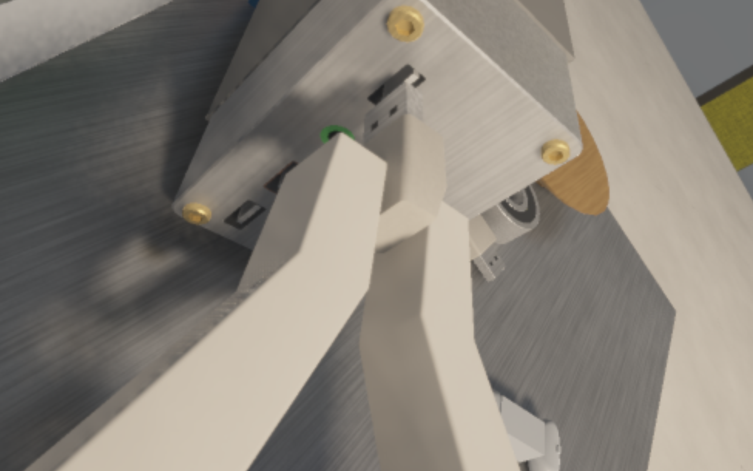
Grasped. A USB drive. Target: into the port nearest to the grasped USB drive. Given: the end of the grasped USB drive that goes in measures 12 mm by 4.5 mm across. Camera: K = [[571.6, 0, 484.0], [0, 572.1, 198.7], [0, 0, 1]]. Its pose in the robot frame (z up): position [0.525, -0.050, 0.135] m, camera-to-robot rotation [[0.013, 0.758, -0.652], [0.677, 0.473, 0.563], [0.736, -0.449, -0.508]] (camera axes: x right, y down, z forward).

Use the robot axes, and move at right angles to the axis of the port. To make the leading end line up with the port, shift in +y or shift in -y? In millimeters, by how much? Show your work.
Move right ≈ 0.1 mm, along [0.00, 0.82, 0.57]
Move away from the camera ≈ 0.0 mm, along [0.00, 0.57, -0.82]
y: 0.1 × 0.82 + 0.0 × 0.57 = 0.1 mm
So: 0.1 mm +y

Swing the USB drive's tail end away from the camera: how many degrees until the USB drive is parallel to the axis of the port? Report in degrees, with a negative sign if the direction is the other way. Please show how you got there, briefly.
Leading end at (393, 104)
20 mm back along its center line: (392, 182)
If it were straight, that would be at (382, 180)
The difference has a component of 1.8 px away from the camera
At about 3.89 px/mm, that's 1.8 / 3.89 = 0.5 mm
Its tail end leans asin(0.5 / 20) = 1° that way, so its leading end points towards the camera
So: -1

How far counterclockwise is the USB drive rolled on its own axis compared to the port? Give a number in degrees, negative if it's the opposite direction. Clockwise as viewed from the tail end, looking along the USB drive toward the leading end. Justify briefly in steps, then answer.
Across its leading end, its midline runs from (384, 97) to (401, 110)
Matched to the port, that would run from (384, 98) to (402, 109)
So it's rolled about 1° clockwise
So: -1

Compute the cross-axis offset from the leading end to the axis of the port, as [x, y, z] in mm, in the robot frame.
[0.0, 0.1, 0.1]

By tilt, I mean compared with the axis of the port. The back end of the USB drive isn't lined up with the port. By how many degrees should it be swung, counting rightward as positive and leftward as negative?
-5°

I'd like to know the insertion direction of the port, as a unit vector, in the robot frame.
[-1.00, 0.00, 0.00]
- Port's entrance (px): (396, 89)
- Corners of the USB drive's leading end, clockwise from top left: (364, 114), (405, 80), (423, 93), (381, 126)
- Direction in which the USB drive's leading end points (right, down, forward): [-0.09, -0.78, 0.62]

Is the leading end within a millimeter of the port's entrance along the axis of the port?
No
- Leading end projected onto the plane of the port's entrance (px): (395, 88)
